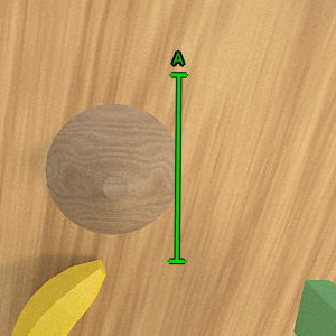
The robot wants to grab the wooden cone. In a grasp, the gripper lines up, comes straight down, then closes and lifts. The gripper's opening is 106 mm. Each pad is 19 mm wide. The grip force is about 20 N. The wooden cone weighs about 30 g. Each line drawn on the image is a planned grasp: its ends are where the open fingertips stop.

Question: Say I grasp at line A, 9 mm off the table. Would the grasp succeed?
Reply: No.
